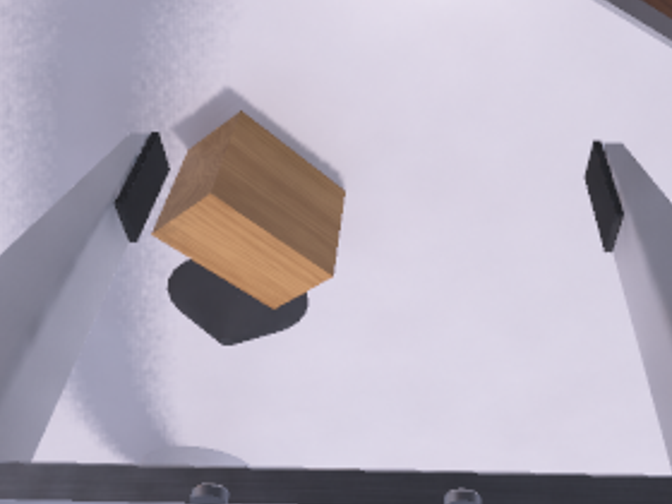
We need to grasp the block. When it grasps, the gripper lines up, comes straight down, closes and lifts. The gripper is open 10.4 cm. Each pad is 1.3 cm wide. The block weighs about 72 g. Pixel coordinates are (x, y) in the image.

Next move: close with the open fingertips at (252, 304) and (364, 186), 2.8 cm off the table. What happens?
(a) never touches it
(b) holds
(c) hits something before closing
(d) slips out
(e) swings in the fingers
b
